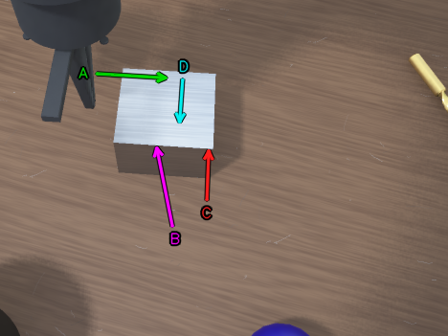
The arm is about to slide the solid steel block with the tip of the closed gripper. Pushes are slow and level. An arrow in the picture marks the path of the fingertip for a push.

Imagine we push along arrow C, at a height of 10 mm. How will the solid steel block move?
It slides, and turns counterclockwise by about 25° (seen from above).
